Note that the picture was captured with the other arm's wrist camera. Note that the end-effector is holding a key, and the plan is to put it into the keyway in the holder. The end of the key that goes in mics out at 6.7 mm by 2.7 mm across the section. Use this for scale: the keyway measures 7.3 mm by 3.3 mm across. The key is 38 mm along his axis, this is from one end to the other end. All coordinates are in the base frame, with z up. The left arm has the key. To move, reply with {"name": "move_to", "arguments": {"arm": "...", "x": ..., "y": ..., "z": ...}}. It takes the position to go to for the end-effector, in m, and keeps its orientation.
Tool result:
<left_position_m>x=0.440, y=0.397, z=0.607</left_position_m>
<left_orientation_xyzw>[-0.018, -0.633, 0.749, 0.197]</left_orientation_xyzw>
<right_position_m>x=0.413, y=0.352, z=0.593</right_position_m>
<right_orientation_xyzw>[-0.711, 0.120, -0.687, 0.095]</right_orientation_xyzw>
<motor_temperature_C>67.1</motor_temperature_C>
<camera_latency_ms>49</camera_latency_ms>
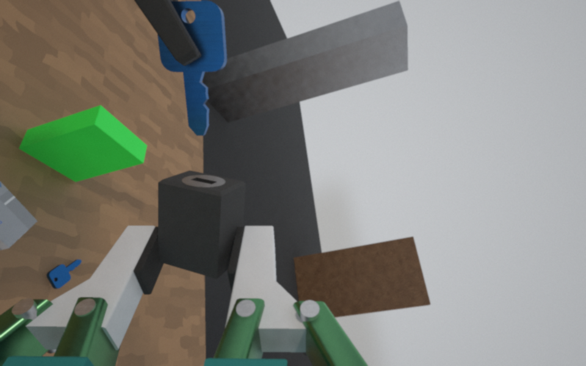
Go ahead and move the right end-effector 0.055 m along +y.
{"name": "move_to", "arguments": {"arm": "right", "x": 0.413, "y": 0.407, "z": 0.593}}
